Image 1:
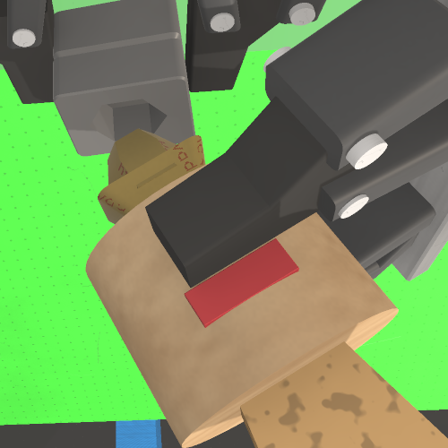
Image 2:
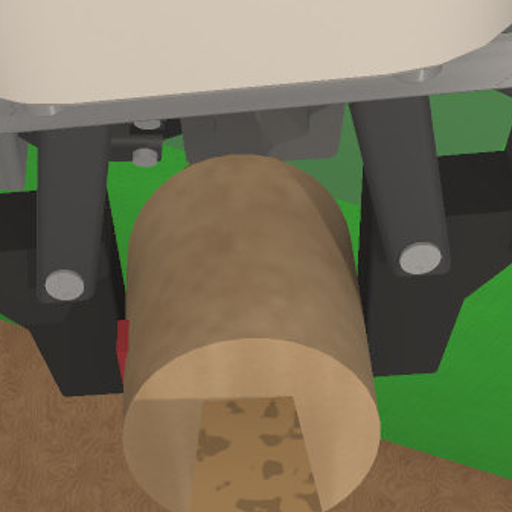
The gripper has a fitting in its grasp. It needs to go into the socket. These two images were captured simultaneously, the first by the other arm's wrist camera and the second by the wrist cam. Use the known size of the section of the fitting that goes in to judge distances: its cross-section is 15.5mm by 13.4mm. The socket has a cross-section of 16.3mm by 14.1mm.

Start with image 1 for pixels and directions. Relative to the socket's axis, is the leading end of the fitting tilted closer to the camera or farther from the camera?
Farther

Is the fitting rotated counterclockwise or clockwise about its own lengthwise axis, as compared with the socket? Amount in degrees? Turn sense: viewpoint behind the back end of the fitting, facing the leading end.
1 degree counterclockwise

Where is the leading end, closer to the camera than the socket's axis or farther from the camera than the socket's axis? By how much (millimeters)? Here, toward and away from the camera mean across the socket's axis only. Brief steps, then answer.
Image 1: leading end at (130, 146), socket at (127, 121)
Image 2: leading end at (233, 180), socket at (261, 125)
Let g be the gap along the axis, d the offset away from image 1's camera, and s the offset to the right in image 1
s ≈ 0.1 mm
In image 1 it looks 4.9 mm out along the axis: 0.83 g + 0.55 d = 4.9
In image 2 it looks -4.5 mm across the axis (right is positive): 0.99 d + 0.14 s = -4.5
Solving: g = 8.9 mm, d = -4.6 mm
So: 4.6 mm closer

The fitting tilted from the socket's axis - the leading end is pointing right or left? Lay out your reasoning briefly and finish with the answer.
Leading end at (130, 146)
50 mm back along its center line: (295, 387)
If it were straight, that would be at (152, 430)
The difference has a component of 147.7 px right
At about 6.77 px/mm, that's 147.7 / 6.77 = 21.8 mm
Its back end leans asin(21.8 / 50) = 26° that way, so its leading end points left
So: Left
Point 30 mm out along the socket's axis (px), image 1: (138, 259)
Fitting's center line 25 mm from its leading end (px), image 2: (241, 302)
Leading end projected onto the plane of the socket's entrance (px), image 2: (231, 125)
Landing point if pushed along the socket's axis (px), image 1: (127, 108)

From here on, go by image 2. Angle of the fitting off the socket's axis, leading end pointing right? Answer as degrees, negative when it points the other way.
-1
